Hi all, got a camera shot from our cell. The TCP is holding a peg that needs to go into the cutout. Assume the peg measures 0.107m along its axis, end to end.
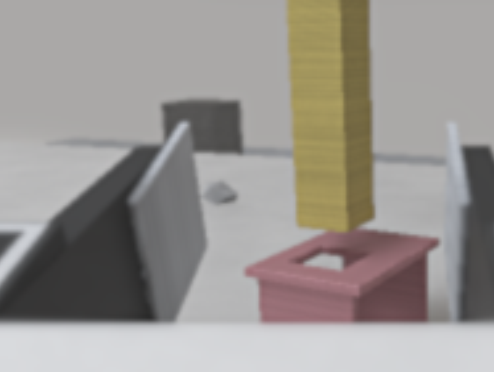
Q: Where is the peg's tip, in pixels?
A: [336, 223]

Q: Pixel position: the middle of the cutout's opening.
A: [330, 256]

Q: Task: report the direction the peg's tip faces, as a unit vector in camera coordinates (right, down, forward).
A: [0.02, 0.98, 0.19]

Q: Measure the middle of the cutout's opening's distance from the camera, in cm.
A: 24.2 cm

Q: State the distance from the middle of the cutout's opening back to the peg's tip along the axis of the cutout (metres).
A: 0.0104 m

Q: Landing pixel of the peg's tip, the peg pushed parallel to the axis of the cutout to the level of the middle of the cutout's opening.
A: [337, 252]

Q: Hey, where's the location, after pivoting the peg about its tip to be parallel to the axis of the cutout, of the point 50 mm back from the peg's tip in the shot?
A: [332, 72]

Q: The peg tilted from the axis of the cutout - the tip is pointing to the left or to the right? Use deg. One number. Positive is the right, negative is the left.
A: 0

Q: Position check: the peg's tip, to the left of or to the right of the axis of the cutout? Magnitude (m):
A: Right, 0.0022 m

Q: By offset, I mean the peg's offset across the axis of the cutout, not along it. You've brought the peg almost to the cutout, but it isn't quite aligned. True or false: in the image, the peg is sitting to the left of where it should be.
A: False

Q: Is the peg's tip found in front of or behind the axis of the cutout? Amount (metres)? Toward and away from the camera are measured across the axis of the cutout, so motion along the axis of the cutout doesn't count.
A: Hard to tell from this view: probably between 0.0010 m in front and 0.0120 m behind. A closer look or another angle would help.

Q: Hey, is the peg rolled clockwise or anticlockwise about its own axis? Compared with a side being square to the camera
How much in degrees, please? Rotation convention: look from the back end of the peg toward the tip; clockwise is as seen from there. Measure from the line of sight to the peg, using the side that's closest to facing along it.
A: Clockwise, 31 deg

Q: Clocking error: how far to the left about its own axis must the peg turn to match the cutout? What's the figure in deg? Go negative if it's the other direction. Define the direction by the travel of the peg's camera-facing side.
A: 2

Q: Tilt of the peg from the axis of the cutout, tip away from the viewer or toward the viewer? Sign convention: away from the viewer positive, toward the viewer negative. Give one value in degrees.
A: 0
